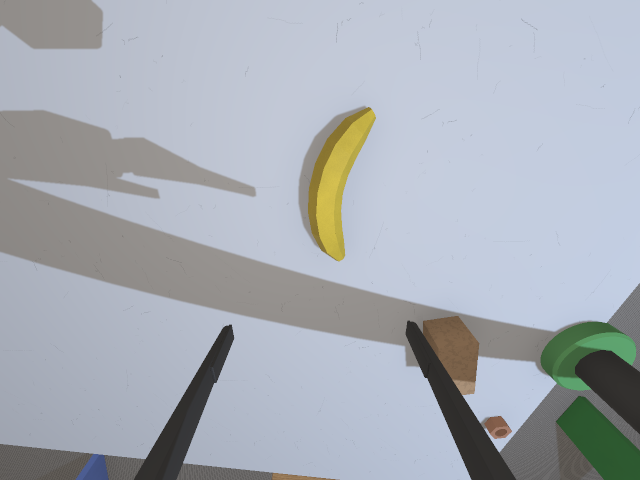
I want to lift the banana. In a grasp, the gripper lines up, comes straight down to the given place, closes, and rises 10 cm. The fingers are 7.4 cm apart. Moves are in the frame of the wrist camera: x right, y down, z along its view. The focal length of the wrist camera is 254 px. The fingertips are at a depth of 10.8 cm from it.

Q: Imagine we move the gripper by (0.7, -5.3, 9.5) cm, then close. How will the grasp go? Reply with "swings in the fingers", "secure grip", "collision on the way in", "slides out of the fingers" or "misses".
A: misses
